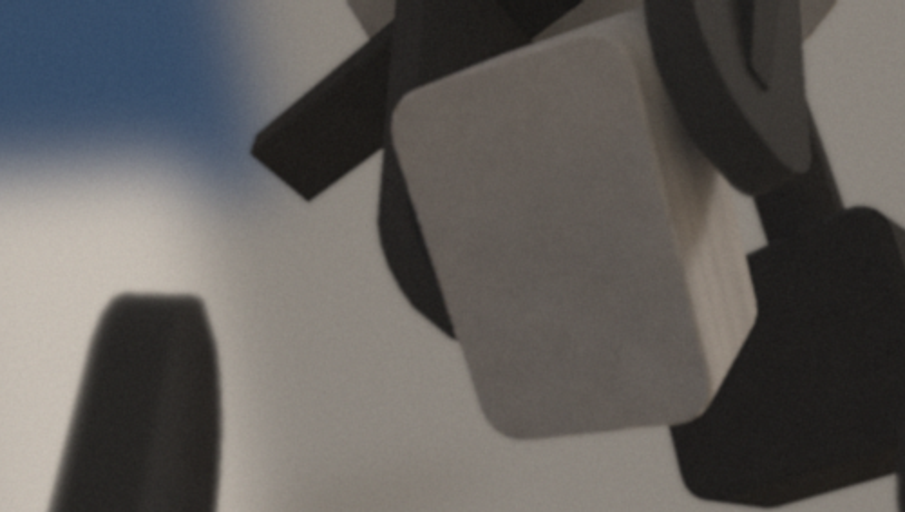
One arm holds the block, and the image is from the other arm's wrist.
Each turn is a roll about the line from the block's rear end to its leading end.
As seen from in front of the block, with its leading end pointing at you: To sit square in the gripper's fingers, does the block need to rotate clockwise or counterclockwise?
Counterclockwise

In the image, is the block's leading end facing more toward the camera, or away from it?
Toward

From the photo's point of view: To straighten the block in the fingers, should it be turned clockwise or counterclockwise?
Counterclockwise

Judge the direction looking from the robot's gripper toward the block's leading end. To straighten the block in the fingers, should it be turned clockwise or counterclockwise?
Clockwise

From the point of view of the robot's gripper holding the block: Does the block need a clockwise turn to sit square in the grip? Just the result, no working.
Yes
